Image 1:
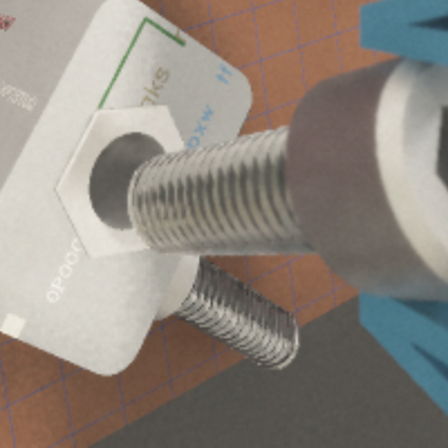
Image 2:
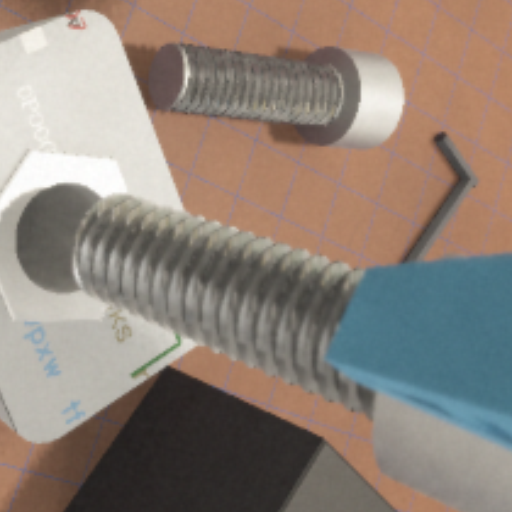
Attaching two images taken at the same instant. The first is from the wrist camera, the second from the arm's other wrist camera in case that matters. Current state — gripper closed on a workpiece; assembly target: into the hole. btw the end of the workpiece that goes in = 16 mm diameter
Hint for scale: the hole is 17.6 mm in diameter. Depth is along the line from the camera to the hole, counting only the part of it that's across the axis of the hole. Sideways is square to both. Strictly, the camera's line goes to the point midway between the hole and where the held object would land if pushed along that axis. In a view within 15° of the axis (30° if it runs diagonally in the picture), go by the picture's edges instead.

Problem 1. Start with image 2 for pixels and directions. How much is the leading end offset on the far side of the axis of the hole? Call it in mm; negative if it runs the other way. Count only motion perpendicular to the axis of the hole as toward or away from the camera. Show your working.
Image 2: leading end at (106, 243), hole at (66, 237)
Image 1: leading end at (166, 204), hole at (130, 181)
Let g be the gap along the axis, d the offset away from image 2's camera, and s the offset downward in image 2
s ≈ -0.7 mm
In image 2 it looks 5.7 mm out along the axis: 0.46 g + 0.89 d = 5.7
In image 1 it looks 6.9 mm out along the axis: 0.61 g - 0.6 d + 0.52 s = 6.9
Solving: g = 12.1 mm, d = 0.2 mm
Final answer: 0.2
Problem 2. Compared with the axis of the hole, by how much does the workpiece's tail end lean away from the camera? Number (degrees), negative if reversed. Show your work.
If it were straight, the workpiece would be seen about 30° from end-on
It's seen about 52° from end-on
Its tail end leans 52 - 30 = 22° away from the camera, so its leading end points toward the camera
Final answer: 22
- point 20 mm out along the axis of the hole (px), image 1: (199, 220)
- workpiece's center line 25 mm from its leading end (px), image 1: (259, 193)
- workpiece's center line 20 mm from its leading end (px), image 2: (221, 287)
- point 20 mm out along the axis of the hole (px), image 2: (132, 255)
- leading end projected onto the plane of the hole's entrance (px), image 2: (69, 233)
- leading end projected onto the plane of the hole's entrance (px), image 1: (127, 181)
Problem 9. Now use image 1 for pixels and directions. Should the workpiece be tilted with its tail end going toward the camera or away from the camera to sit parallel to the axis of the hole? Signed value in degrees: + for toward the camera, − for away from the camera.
-14
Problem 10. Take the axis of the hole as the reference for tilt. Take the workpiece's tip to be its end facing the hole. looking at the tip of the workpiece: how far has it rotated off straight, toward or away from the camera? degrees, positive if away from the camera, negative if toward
+14°
